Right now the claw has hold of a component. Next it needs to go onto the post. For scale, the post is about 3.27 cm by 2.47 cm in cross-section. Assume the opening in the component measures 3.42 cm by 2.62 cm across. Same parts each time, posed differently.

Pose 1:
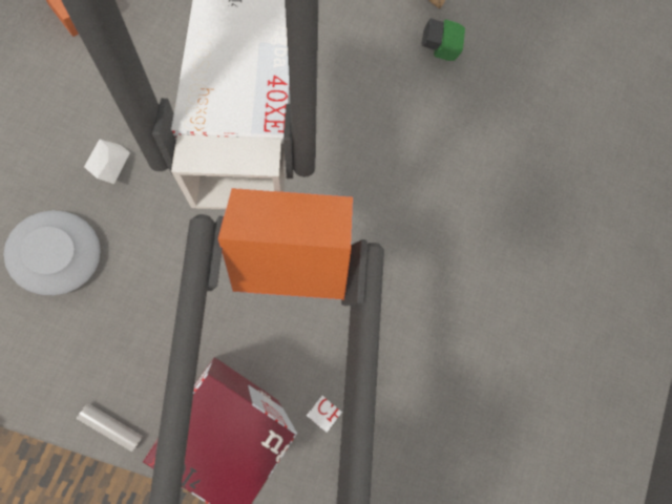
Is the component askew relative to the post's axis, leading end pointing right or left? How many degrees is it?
5° right
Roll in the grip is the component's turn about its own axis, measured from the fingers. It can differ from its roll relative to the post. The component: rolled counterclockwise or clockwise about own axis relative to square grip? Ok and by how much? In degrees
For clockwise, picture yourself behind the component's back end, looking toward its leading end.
18° counterclockwise
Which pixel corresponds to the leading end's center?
[293, 222]
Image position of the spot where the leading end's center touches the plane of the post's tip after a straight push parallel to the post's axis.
[294, 195]

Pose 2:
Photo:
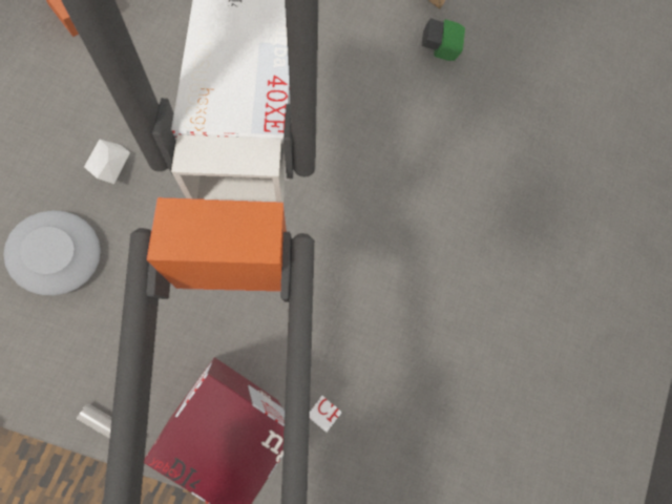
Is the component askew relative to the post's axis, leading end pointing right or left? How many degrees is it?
0°
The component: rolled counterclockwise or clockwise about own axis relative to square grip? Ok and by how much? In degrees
0°
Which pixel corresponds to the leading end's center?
[229, 220]
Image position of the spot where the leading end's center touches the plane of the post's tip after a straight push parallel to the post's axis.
[231, 193]
